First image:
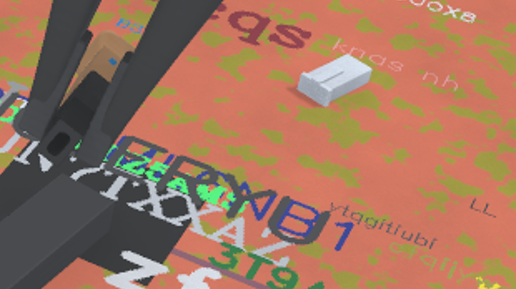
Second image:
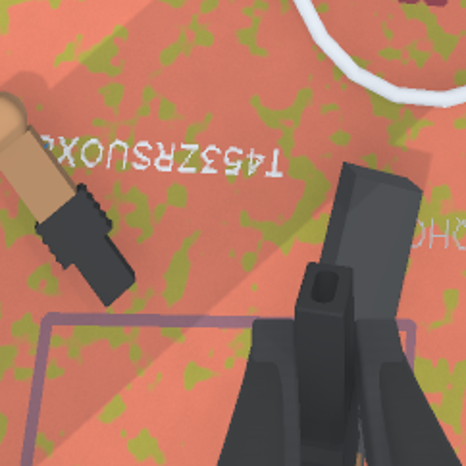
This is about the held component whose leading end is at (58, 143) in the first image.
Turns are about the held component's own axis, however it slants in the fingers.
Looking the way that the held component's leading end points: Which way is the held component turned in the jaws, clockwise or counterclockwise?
Counterclockwise
